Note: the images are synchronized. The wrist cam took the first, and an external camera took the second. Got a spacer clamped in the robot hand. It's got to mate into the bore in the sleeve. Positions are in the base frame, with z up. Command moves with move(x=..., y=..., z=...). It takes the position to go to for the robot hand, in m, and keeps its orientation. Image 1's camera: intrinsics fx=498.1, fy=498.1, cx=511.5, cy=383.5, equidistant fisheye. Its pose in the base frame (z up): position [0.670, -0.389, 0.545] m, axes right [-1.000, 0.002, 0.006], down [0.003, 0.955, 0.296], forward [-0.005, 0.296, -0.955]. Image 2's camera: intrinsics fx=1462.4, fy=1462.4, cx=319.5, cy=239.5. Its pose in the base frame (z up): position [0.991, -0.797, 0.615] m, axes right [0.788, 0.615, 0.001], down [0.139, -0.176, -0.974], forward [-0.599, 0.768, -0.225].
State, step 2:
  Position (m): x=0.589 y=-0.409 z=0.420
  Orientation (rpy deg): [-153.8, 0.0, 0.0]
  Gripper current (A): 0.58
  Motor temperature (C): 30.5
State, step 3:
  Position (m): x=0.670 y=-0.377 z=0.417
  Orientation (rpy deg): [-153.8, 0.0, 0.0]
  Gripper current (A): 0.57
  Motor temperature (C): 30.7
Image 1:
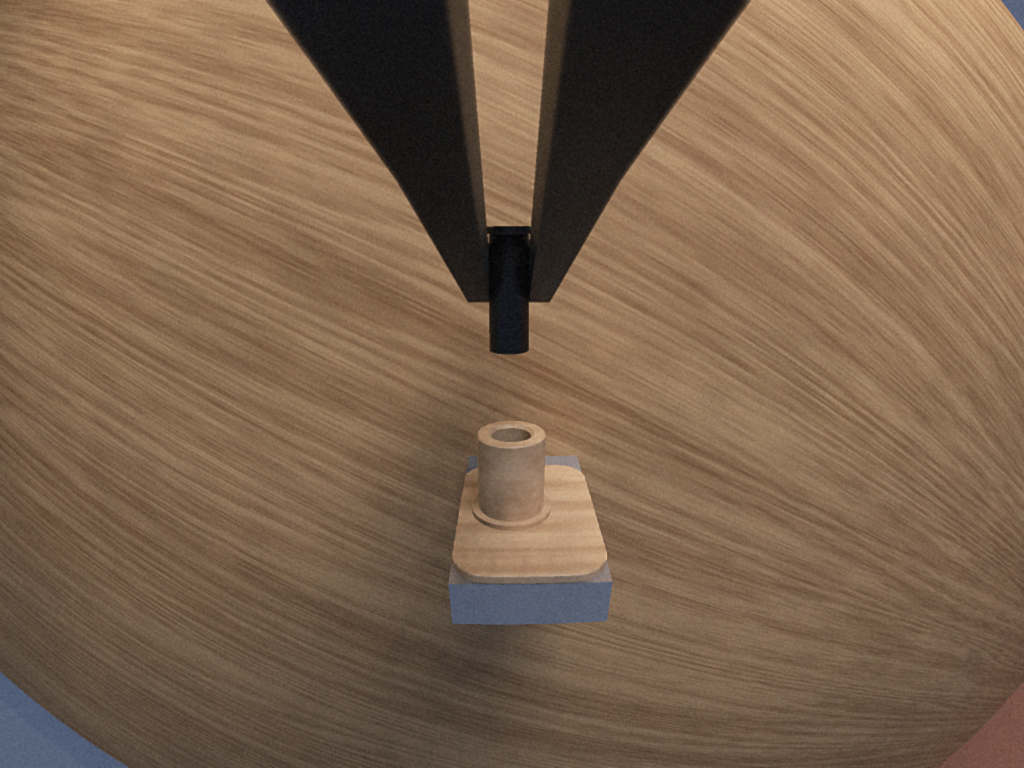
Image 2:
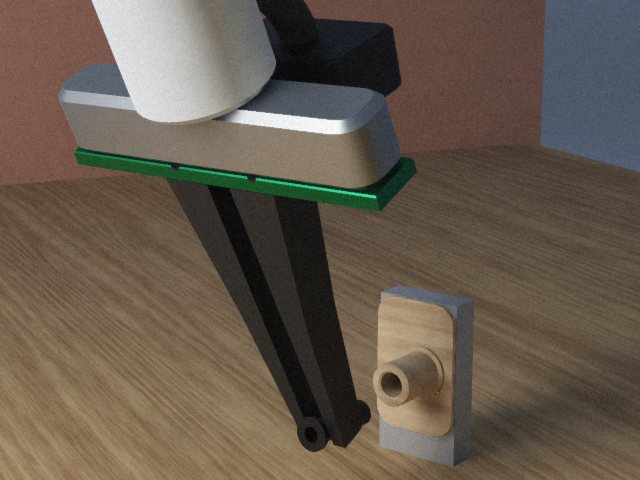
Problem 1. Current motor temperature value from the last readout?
30.7 C

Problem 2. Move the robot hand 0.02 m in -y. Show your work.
Now at x=0.670 y=-0.377 z=0.417
Move by x=0.000 y=-0.020 z=0.000
x: 0.670 + 0.000 = 0.670
y: -0.377 - 0.020 = -0.397
z: 0.417 + 0.000 = 0.417
=> move(x=0.670, y=-0.397, z=0.417)
